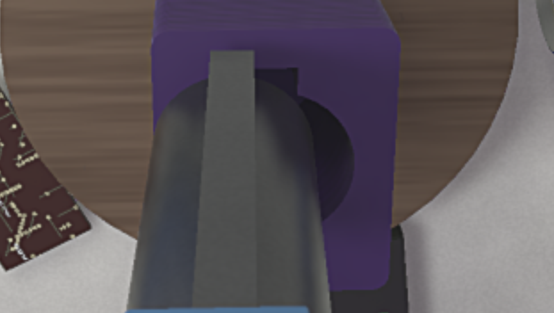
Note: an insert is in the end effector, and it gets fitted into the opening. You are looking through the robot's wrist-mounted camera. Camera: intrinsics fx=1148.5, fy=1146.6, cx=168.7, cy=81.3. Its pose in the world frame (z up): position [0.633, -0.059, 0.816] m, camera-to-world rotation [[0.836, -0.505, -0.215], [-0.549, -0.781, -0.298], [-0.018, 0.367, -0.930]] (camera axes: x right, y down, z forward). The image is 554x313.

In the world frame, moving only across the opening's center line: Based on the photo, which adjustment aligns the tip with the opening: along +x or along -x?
+x
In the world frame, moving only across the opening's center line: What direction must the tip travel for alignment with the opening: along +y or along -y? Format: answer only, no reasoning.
-y
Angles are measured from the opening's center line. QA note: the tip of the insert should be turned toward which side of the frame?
Left
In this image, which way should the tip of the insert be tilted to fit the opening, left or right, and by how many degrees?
Left, 3 degrees
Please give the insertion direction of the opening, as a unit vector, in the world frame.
[0.00, 0.00, -1.00]
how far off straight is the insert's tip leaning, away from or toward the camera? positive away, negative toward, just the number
-4°
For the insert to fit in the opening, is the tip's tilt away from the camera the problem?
No
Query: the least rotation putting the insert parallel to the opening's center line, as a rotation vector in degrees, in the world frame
[-2, 4, 0]
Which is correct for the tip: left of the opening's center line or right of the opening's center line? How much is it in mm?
left, 6 mm
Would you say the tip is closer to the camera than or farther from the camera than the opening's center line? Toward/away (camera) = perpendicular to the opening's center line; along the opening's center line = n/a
closer
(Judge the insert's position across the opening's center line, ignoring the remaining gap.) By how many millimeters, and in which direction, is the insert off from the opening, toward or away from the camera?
5 mm toward the camera
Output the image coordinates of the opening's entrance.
(274, 166)
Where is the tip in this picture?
(232, 147)
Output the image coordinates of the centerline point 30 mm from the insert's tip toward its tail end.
(229, 262)
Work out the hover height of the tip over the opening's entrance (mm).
2 mm
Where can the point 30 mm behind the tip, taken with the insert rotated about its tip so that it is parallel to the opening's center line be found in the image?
(240, 248)
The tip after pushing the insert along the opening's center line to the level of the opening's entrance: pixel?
(232, 141)
